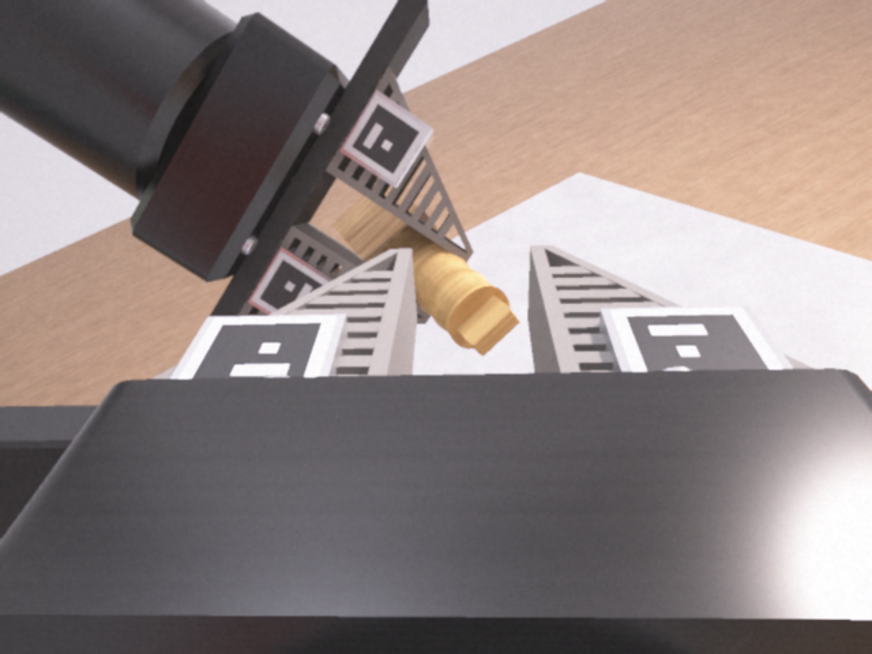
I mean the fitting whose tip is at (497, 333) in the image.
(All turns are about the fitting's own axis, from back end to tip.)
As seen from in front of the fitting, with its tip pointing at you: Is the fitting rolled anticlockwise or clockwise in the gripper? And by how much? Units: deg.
Clockwise, 17°
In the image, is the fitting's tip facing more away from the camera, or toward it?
Toward
